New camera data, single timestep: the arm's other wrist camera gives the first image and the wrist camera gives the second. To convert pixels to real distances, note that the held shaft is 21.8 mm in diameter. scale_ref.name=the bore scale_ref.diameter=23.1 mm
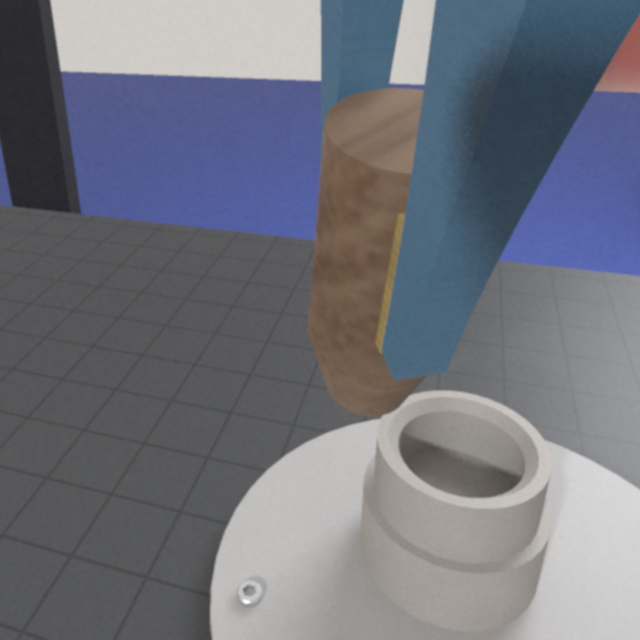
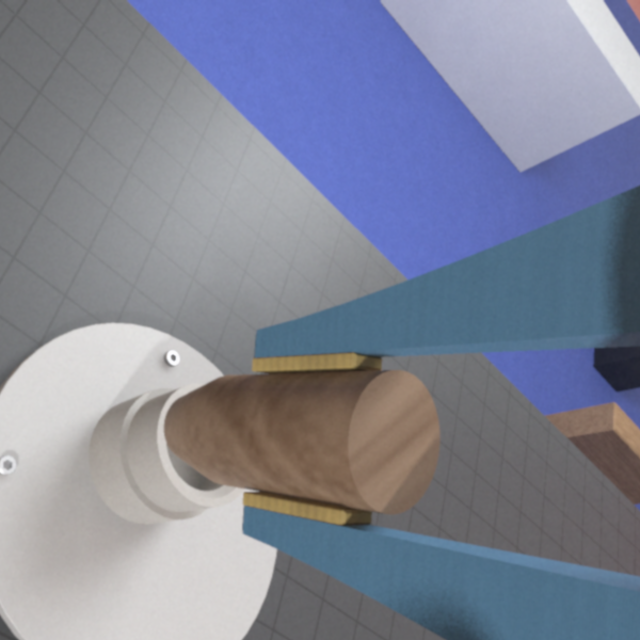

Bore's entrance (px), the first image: [461, 443]
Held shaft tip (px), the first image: [366, 382]
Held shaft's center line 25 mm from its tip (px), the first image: [385, 275]
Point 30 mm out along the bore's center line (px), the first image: [480, 306]
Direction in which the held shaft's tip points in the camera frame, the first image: [0.01, 0.78, 0.63]
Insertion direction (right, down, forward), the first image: [0.03, 0.90, 0.43]
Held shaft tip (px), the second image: [190, 427]
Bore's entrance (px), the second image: [207, 444]
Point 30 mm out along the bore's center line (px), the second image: [299, 420]
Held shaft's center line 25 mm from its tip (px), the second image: [275, 433]
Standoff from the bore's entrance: 17.5 mm
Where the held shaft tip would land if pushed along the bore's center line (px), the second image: [143, 441]
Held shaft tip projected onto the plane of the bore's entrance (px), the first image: [361, 459]
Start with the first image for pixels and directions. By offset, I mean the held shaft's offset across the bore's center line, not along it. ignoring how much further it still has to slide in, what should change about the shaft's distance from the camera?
make it farther
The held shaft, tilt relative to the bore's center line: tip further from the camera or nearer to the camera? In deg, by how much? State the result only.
13° further
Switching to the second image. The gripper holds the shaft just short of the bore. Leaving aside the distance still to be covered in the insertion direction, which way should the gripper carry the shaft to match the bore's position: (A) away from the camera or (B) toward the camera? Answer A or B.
A
